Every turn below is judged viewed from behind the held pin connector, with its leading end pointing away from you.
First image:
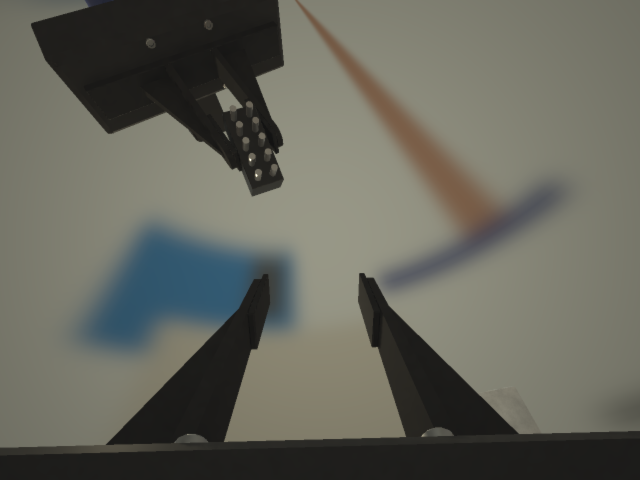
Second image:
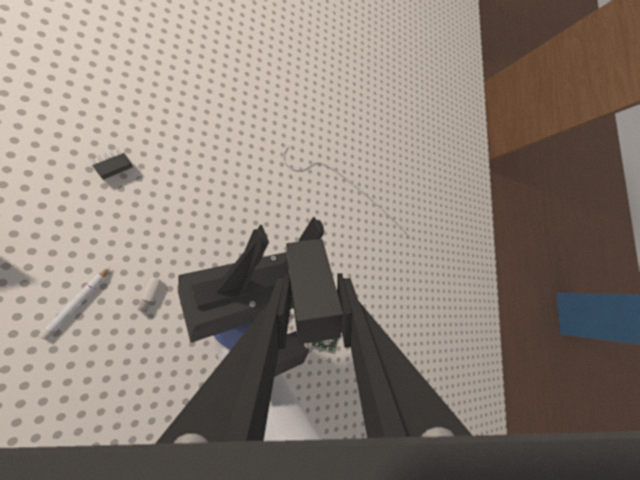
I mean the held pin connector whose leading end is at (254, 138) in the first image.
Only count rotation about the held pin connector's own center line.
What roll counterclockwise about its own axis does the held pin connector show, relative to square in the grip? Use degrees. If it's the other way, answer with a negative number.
9
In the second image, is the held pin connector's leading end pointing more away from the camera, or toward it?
Away
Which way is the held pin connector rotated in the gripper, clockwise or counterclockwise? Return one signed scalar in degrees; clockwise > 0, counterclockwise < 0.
-9
